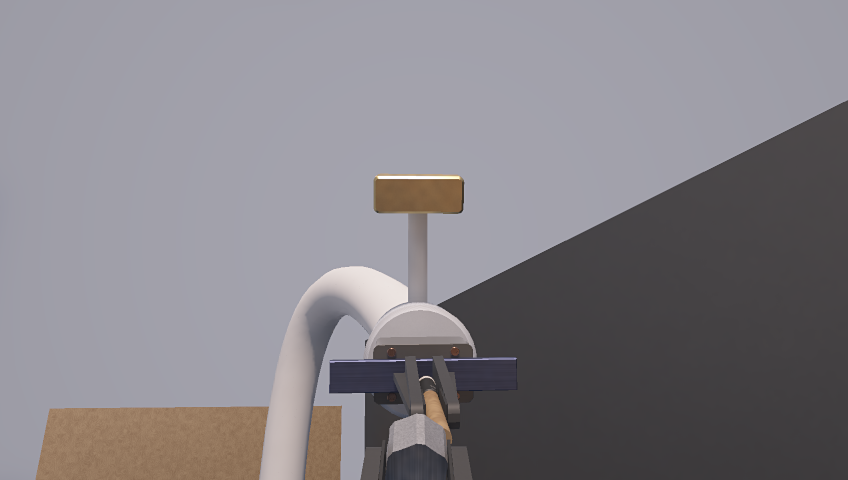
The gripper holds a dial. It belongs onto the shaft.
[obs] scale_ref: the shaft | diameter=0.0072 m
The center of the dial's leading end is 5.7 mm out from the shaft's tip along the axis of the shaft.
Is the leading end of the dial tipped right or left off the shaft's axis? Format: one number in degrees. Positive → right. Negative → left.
6

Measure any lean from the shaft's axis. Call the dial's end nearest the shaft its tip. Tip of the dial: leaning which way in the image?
Right

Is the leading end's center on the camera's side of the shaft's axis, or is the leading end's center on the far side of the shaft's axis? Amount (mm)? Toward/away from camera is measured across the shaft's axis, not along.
camera's side, 3.4 mm

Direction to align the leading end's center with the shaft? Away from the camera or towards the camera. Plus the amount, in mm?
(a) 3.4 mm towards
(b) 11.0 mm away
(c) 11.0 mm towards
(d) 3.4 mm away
d

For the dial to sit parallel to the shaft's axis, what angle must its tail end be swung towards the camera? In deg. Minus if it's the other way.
19

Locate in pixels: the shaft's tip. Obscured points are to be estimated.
(441,439)

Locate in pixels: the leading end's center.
(416,439)

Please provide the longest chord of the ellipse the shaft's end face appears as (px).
23 px

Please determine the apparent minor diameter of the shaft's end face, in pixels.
22 px

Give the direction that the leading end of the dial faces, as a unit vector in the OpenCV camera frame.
[-0.01, -0.27, 0.96]

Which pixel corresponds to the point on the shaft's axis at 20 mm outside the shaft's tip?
(446,460)

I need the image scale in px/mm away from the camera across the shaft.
3.2

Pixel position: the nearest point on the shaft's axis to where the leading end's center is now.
(442,445)

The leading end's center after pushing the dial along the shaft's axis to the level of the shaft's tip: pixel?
(415,434)
